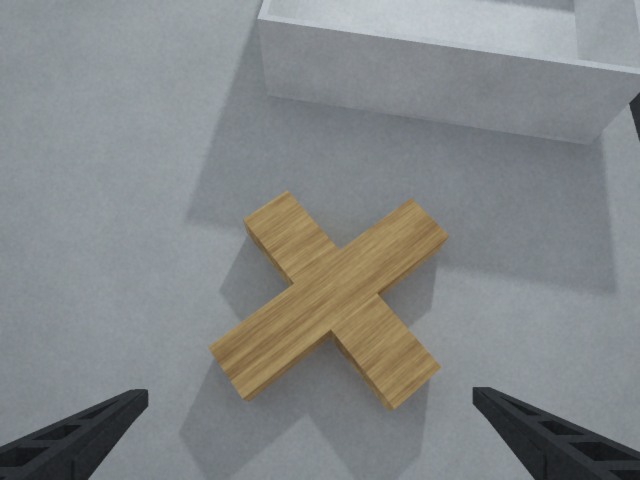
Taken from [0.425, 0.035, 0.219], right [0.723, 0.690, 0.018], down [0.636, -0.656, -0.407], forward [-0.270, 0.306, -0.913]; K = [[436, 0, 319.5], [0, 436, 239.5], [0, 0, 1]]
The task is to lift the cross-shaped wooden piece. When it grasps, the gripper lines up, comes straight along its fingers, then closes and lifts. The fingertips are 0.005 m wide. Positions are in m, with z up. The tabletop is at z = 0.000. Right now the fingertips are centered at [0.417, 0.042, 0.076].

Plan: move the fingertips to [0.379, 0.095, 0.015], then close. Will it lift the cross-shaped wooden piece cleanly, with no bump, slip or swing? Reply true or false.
true

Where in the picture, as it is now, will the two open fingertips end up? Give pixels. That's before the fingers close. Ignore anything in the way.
[228, 268] and [429, 268]

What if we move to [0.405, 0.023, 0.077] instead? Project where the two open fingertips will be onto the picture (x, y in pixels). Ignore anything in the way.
[69, 418] and [401, 415]

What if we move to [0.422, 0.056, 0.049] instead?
[211, 384] and [479, 382]

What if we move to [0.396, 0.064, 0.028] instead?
[196, 332] and [425, 331]

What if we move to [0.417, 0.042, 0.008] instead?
[200, 409] and [421, 407]

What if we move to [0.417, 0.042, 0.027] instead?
[189, 406] and [432, 405]

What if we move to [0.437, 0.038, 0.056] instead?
[193, 455] and [490, 452]

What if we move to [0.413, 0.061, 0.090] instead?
[173, 335] and [512, 333]

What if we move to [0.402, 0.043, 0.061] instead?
[137, 368] and [423, 366]
